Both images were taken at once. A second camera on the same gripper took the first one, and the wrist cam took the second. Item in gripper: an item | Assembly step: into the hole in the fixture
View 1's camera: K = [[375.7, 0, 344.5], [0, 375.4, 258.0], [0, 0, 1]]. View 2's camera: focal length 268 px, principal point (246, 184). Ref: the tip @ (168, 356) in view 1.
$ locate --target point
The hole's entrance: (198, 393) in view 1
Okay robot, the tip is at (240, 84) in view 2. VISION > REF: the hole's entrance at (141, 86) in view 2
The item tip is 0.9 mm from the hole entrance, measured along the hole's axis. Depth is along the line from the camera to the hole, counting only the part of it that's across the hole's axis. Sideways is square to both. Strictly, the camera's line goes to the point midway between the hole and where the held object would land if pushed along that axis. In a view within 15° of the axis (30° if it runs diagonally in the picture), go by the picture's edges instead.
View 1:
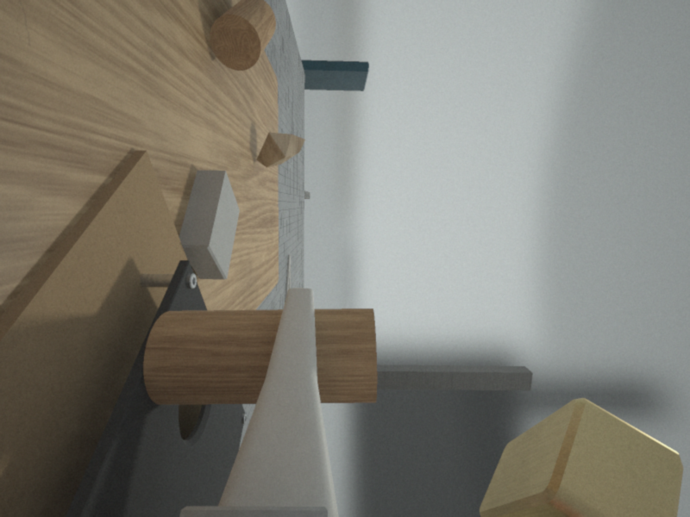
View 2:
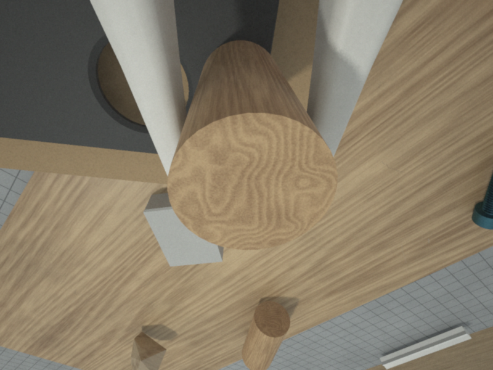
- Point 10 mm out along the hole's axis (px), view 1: (223, 393)
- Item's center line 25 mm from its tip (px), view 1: (245, 355)
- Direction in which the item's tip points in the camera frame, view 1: [-1.00, 0.02, 0.02]
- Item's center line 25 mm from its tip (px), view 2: (243, 108)
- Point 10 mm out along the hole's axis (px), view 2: (132, 95)
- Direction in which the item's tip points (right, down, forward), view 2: [-0.05, -0.59, 0.81]
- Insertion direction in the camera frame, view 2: [0.00, -0.59, 0.81]
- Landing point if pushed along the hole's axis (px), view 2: (240, 83)
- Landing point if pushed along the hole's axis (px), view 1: (165, 356)
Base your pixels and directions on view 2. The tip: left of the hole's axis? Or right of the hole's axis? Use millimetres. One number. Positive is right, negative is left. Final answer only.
30
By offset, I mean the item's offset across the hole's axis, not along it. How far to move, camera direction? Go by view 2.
23 mm away from the camera.
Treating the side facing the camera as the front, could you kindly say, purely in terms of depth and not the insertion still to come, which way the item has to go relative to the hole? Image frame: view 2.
Toward the back
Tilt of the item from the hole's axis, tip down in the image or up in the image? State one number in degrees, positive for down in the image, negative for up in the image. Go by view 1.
1
